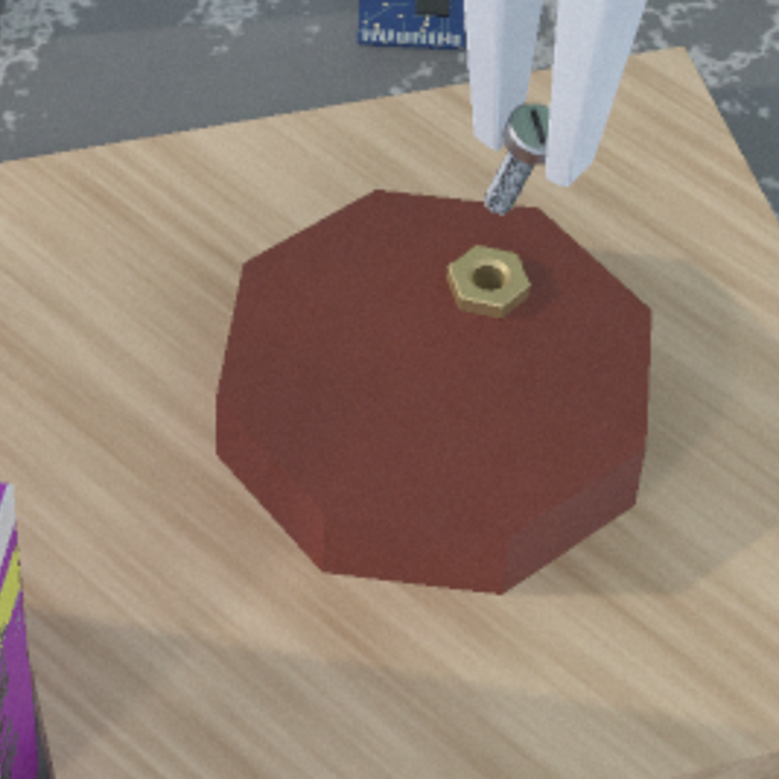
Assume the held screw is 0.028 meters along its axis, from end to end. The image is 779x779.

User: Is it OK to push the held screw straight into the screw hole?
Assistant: Not yet. Swing the held screw's back end 12 degrees left and 10 degrees to the far side, pivoting on its bottom. Then slide it straight in.
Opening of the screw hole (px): (489, 274)
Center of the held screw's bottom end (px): (498, 201)
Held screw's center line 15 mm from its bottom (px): (519, 162)
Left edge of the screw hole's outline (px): (472, 272)
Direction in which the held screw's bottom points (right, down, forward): [-0.23, 0.56, 0.80]
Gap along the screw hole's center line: 21.6 mm
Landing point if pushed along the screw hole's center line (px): (490, 274)
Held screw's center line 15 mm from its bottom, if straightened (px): (504, 148)
